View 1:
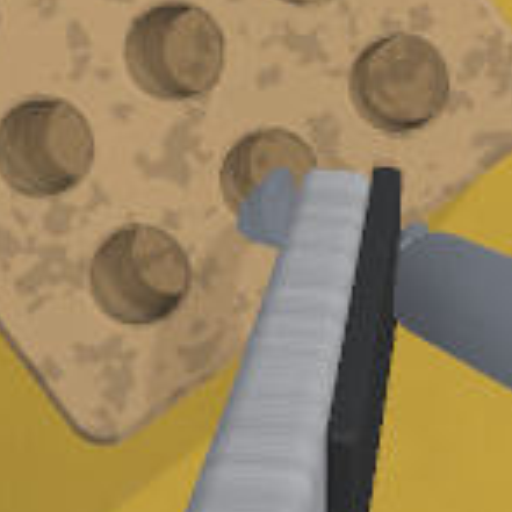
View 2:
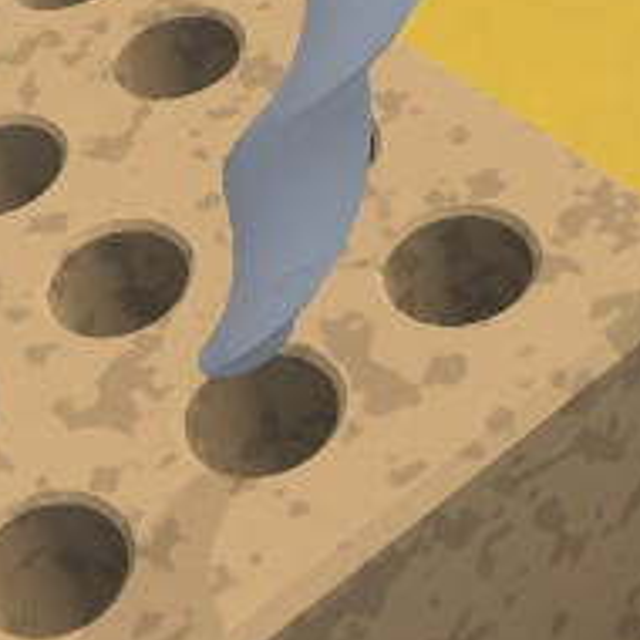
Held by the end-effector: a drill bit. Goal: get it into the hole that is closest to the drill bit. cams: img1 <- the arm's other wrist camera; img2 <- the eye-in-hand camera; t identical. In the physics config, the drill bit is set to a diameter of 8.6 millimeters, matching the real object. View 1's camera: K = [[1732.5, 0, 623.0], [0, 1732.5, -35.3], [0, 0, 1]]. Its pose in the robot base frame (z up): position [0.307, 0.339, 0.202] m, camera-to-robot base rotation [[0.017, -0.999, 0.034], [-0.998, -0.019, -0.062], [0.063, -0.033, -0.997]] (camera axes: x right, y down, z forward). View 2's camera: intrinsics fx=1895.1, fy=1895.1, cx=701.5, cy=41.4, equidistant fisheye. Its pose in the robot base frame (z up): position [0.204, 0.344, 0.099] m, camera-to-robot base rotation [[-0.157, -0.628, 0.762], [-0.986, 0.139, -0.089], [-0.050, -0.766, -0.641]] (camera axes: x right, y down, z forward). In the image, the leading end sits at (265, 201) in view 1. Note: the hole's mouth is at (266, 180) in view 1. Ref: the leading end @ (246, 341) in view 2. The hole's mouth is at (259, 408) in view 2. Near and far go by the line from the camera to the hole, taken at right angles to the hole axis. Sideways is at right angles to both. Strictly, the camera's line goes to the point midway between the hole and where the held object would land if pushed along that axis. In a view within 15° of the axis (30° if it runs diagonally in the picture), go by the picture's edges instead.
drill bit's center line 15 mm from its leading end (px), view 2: (293, 178)
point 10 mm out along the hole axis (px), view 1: (253, 189)
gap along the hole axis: 8.5 mm
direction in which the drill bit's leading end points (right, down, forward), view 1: [-0.45, 0.00, 0.89]
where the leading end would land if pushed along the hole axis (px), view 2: (274, 423)
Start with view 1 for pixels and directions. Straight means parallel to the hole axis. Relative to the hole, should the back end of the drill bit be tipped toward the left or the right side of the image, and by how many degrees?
Toward the left side, 22.9 degrees
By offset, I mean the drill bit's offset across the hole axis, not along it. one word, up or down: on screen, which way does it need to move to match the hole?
up
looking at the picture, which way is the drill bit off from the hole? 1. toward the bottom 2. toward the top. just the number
1
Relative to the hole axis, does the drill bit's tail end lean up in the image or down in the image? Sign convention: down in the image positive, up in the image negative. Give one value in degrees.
2.0
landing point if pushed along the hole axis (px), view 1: (276, 194)
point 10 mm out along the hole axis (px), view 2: (225, 310)
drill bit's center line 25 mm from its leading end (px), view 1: (333, 234)
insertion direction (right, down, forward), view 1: [-0.06, 0.03, 1.00]
